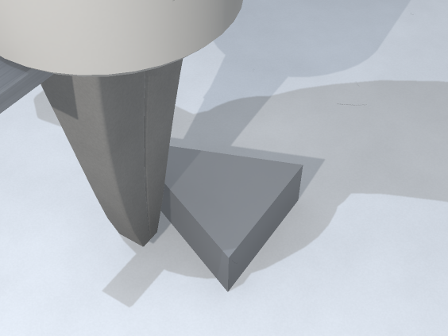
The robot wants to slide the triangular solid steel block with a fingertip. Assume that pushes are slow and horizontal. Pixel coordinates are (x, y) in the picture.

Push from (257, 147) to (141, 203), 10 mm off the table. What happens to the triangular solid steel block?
It slides, and turns counterclockwise by about 40° (seen from above).
